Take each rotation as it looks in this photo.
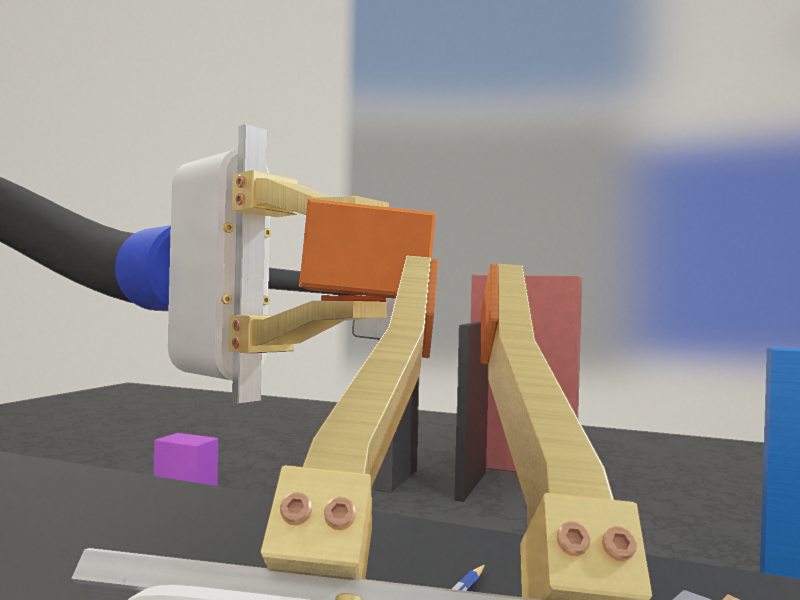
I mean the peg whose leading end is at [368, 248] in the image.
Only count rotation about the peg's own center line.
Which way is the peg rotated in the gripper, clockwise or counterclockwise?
clockwise
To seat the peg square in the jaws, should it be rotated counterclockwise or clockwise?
counterclockwise
